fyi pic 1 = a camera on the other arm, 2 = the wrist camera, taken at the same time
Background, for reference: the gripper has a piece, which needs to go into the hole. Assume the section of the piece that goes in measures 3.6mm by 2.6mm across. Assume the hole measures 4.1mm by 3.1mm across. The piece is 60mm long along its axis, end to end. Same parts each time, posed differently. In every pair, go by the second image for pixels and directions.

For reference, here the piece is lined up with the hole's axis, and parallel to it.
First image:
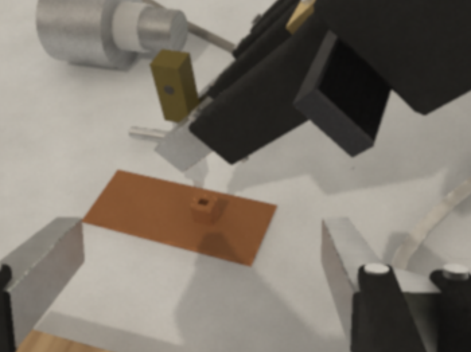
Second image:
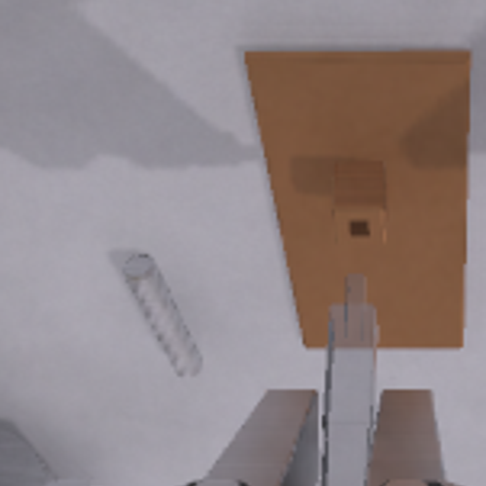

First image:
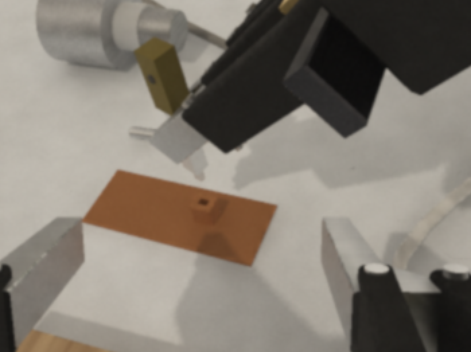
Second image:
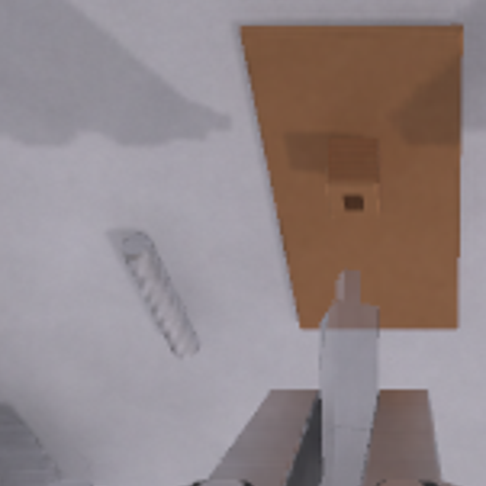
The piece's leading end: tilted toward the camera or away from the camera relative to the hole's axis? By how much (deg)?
Toward, 4.3°
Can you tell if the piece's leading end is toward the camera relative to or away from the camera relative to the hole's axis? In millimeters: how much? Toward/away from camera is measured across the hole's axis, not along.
Toward, 1.2 mm
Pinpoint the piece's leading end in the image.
(349,275)
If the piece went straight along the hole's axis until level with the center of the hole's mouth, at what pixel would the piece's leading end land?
(353,198)
